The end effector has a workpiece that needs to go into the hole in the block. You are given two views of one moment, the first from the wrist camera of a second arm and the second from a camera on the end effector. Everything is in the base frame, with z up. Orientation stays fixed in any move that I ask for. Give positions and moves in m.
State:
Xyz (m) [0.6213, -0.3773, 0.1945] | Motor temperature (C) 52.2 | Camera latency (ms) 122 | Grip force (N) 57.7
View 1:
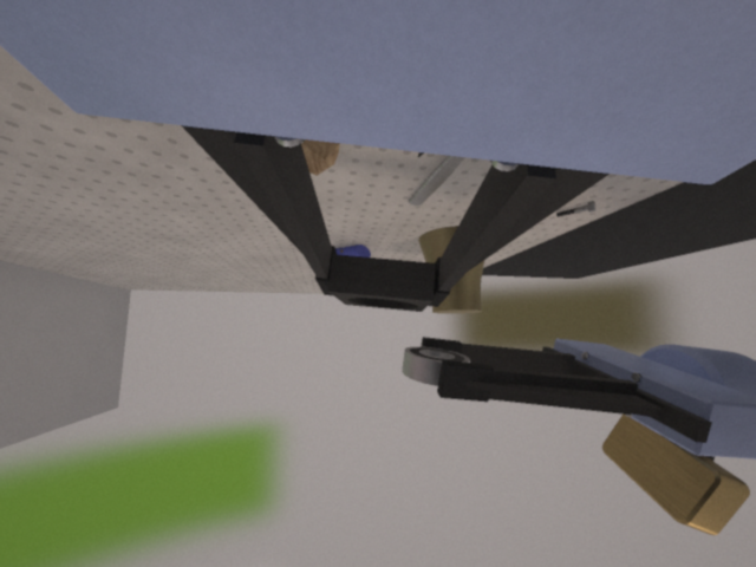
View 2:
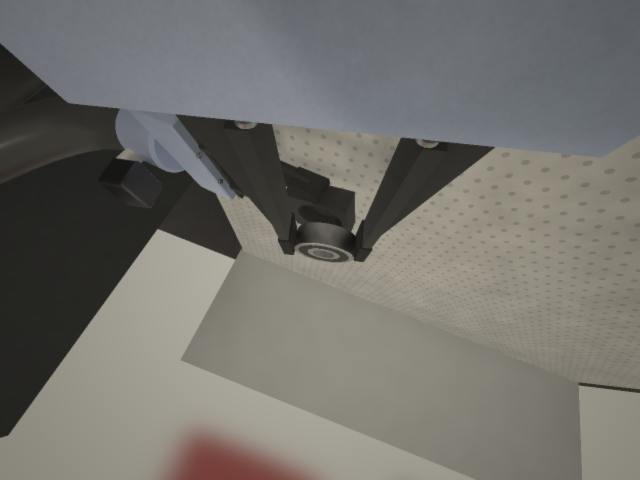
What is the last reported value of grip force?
57.7 N
